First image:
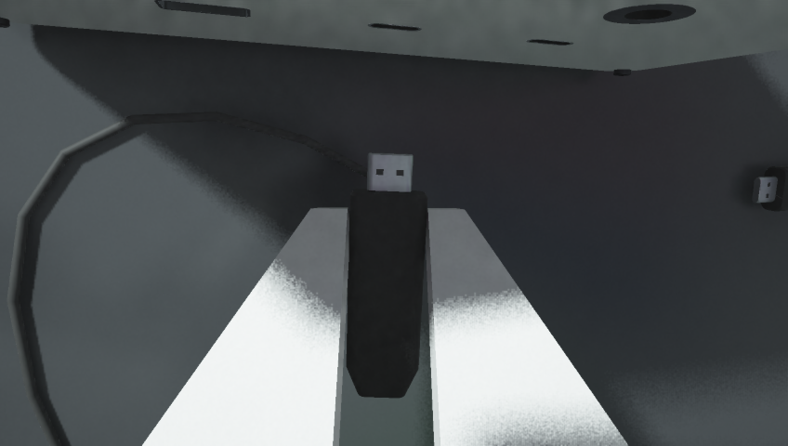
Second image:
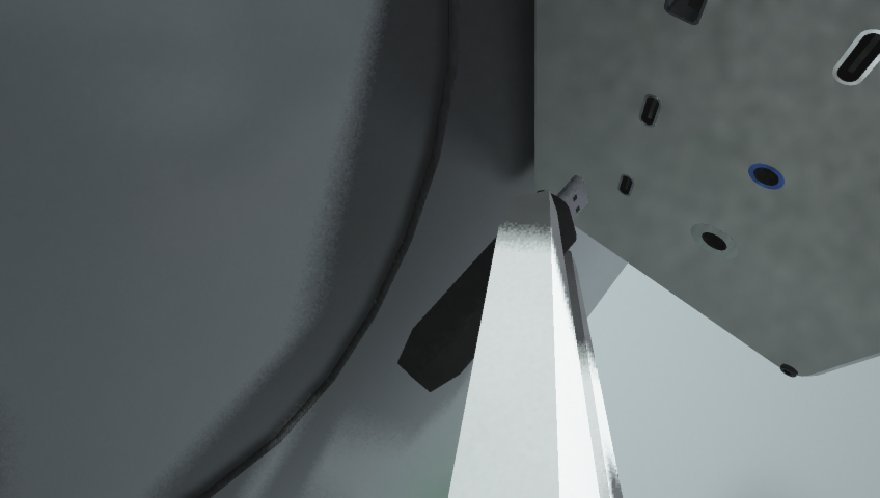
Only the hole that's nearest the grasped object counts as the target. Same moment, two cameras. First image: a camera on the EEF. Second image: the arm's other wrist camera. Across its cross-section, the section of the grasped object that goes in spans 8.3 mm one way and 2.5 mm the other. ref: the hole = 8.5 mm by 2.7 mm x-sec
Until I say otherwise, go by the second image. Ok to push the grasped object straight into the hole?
Not yet. Twist the grasped object 15 degrees clockwise, as seen from its back end. Then push it straight in.
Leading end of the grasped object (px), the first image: (390, 153)
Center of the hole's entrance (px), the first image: (394, 27)
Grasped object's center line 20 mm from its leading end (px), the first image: (386, 259)
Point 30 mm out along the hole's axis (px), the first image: (389, 198)
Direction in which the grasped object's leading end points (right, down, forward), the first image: [0.04, -0.98, -0.19]
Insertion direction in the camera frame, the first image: [0.04, -0.98, -0.19]
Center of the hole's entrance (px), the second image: (649, 111)
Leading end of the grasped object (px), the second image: (581, 188)
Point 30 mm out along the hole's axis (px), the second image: (554, 219)
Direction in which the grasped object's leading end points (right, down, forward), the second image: [0.67, -0.72, 0.18]
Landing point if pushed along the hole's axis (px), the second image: (650, 111)
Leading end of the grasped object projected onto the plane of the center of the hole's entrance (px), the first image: (394, 27)
